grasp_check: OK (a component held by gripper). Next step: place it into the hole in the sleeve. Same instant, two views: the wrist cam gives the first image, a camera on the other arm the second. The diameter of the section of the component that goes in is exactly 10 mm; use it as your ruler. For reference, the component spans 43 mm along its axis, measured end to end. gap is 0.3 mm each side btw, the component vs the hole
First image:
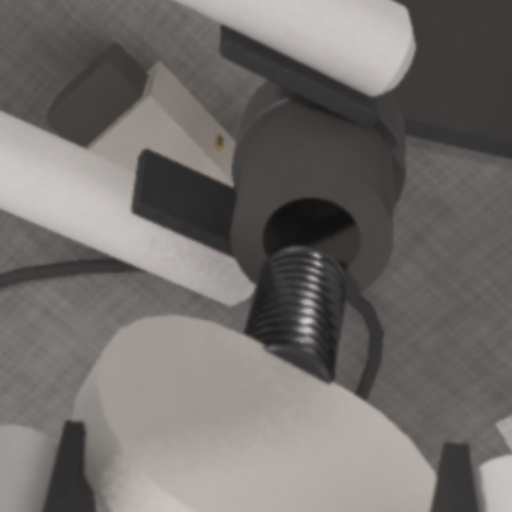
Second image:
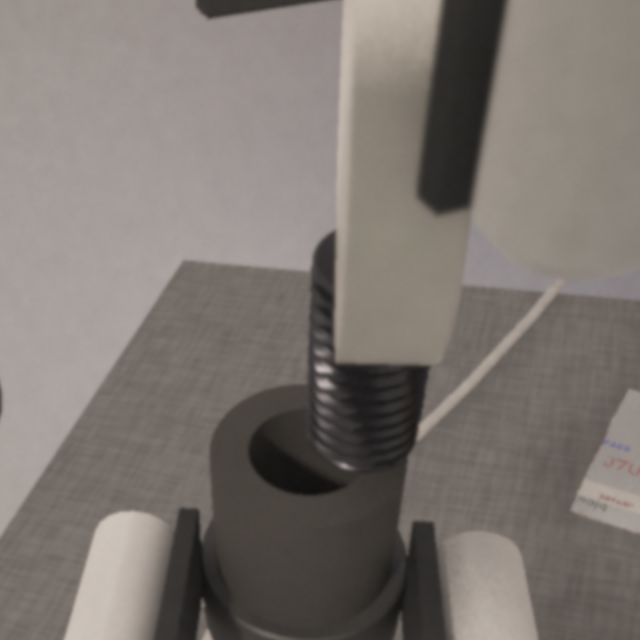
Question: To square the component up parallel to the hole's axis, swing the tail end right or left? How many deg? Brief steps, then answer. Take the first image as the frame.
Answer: Tip at (303, 282)
30 mm back along its center line: (266, 460)
If it were straight, that would be at (283, 472)
The difference has a component of 18.2 px left
At about 11.36 px/mm, that's 18.2 / 11.36 = 1.6 mm
Its tail end leans asin(1.6 / 30) = 3° that way, so its tip points right
Answer: 3° right

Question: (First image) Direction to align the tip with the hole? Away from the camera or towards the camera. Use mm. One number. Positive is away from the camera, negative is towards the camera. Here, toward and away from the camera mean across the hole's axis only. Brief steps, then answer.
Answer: The first image: tip at (303, 282), hole at (311, 240)
The second image: tip at (361, 431), hole at (307, 450)
Let g be the gap along the axis, d the offset away from the first image's camera, and s the offset to the right in the first image
s ≈ -0.4 mm
In the first image it looks 4.7 mm out along the axis: 0.53 g + 0.85 d = 4.7
In the second image it looks 4.7 mm across the axis (right is positive): 0.9 d - 0.44 s = 4.7
Solving: g = 0.8 mm, d = 5.0 mm
Answer: -5.0

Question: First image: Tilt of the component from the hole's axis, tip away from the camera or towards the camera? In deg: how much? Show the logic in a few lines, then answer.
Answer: If it were straight, the component would be seen about 34° from end-on
It's seen about 32° from end-on
Its tail end leans 34 - 32 = 2° towards the camera, so its tip points away from the camera
Answer: 2° away
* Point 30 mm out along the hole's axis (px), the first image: (293, 424)
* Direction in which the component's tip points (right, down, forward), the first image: [0.21, -0.57, 0.79]
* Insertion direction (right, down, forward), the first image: [0.16, -0.61, 0.78]
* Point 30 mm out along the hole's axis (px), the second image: (321, 137)
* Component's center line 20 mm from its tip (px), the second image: (378, 251)
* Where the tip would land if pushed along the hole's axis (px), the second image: (361, 438)
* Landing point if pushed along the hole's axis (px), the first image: (303, 278)
